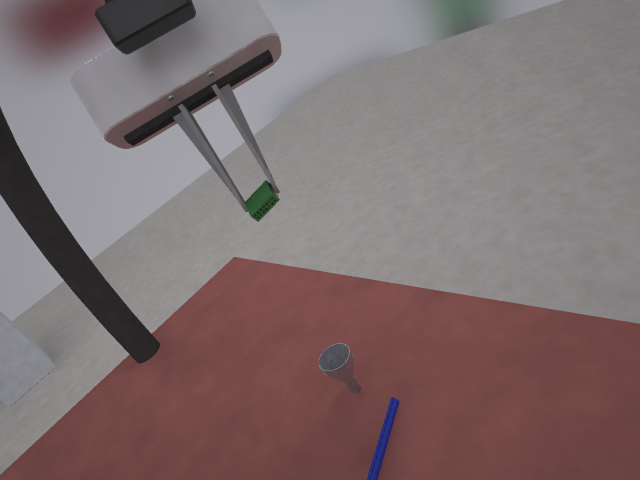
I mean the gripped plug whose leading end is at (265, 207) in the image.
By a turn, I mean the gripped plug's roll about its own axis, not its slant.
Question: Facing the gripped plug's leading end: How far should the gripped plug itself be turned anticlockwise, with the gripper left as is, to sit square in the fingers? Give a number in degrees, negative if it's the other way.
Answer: -17

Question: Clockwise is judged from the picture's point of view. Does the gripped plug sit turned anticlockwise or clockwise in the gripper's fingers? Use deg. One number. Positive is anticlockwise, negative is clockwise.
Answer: 17

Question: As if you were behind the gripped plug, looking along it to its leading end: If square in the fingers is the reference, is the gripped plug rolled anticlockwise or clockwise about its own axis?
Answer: clockwise
